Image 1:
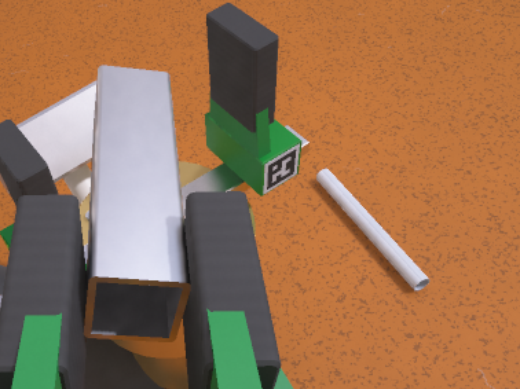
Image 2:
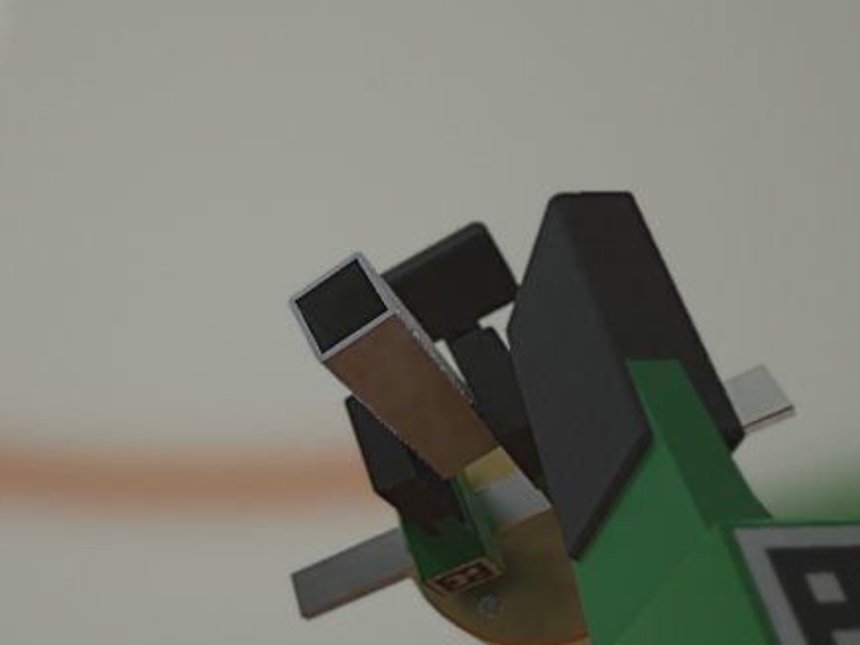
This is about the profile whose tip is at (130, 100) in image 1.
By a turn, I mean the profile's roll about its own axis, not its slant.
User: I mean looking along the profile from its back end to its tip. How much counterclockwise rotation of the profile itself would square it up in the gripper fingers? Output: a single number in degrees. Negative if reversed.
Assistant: 7.7

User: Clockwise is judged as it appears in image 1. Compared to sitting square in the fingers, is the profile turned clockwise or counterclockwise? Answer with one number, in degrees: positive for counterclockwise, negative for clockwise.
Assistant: -7.7

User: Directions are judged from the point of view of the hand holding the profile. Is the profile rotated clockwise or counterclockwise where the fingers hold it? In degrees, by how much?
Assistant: Clockwise, 7.7°
